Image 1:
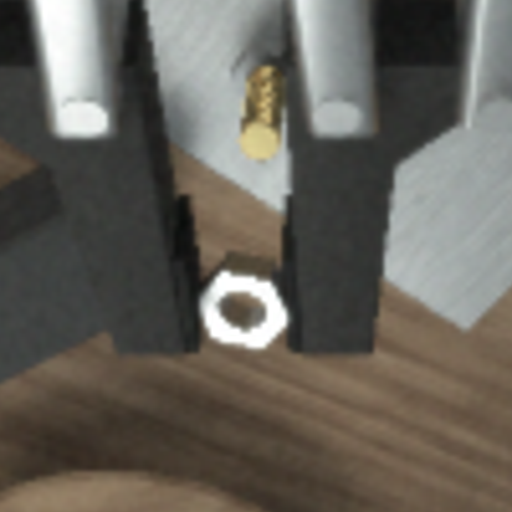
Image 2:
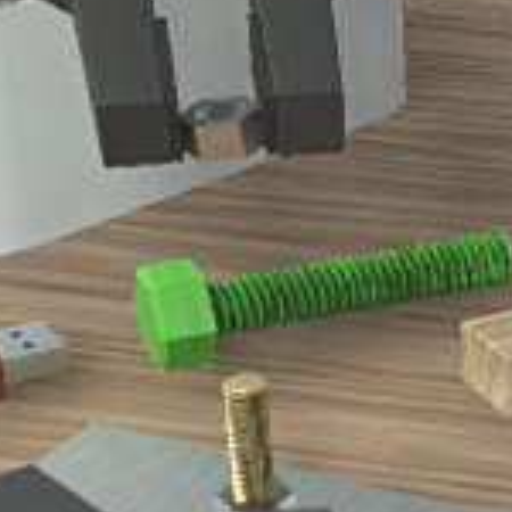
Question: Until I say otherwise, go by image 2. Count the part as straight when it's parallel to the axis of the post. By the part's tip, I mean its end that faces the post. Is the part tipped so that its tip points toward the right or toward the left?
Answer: Its tip points toward the right.
